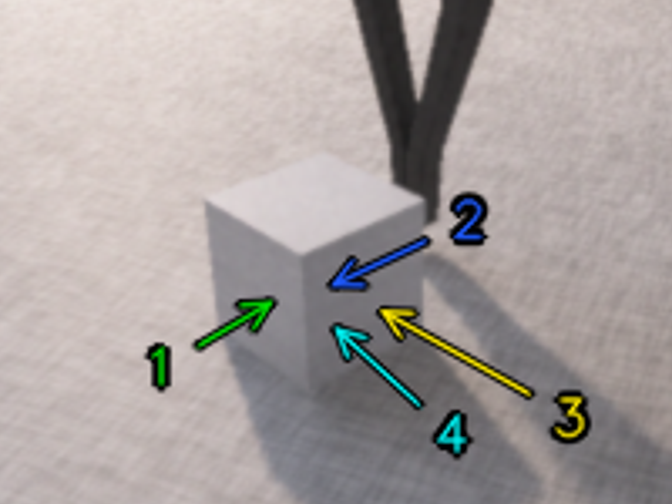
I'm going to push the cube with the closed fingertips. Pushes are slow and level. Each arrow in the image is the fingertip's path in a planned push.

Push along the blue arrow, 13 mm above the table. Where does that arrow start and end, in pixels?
From (425, 241) to (334, 284)

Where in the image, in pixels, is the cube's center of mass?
(316, 266)

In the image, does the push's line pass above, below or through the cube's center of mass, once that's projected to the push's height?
Through it

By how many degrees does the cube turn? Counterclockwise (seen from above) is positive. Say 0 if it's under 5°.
0
